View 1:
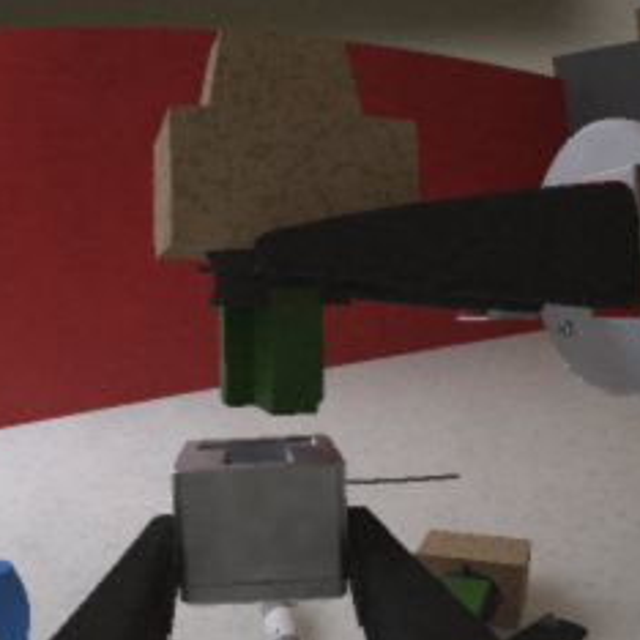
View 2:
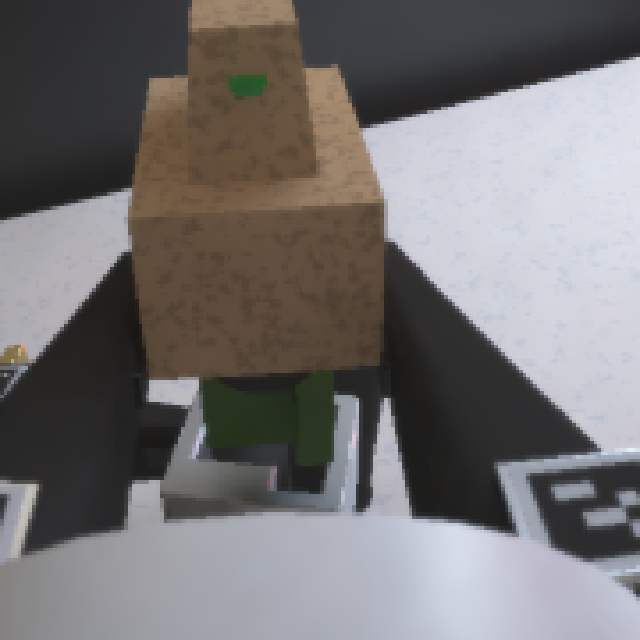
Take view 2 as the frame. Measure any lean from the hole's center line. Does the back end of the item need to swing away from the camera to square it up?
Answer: Yes
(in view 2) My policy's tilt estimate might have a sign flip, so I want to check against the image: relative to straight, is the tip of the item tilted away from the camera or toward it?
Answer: The tip is tilted away from the camera.
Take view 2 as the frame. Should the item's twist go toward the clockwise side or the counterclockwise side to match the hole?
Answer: clockwise
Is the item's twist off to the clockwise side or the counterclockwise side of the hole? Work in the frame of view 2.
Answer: counterclockwise
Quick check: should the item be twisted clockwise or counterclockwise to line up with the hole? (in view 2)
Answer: clockwise
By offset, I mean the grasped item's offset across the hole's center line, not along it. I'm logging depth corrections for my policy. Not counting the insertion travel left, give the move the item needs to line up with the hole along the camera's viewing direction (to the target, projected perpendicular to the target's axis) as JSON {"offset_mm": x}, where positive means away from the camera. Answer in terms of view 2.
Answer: {"offset_mm": 5.6}
